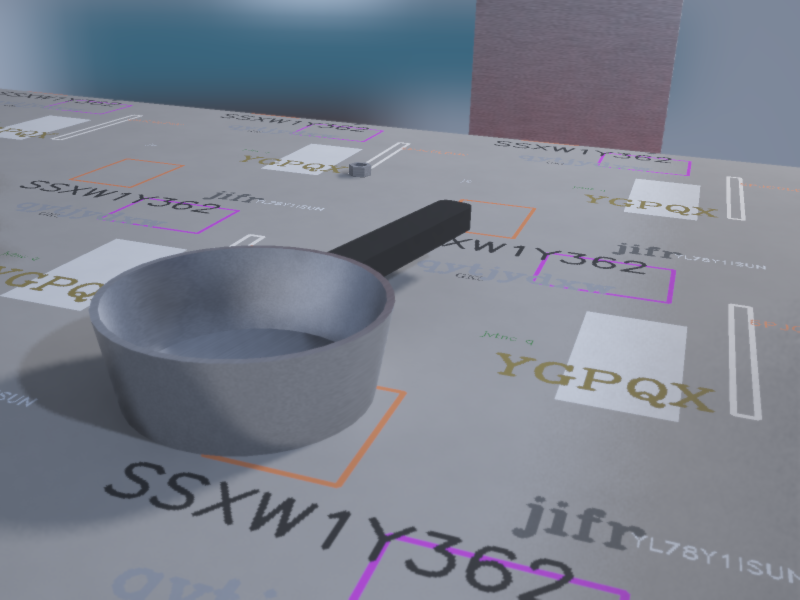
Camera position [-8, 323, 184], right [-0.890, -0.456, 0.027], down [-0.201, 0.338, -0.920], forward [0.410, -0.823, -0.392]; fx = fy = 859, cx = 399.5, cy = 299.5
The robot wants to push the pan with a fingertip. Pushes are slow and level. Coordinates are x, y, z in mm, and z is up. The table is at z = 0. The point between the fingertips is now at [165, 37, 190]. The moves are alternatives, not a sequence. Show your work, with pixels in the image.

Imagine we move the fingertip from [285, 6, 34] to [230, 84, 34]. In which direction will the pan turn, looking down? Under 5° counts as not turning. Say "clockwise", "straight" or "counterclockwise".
Center of mass: [265, 344]
Path: [163, 246] to [138, 324]
Looking along the push, its line passes 51 mm right of the center of mass.
Pushing on the right turns it counterclockwise.
Answer: counterclockwise

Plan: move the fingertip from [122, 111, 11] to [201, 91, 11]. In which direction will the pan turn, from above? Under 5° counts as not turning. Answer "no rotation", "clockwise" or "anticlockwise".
Center of mass: [265, 344]
Path: [329, 477] to [187, 397]
Looking along the push, its line passes 47 mm left of the center of mass.
Pushing on the left turns it clockwise.
Answer: clockwise
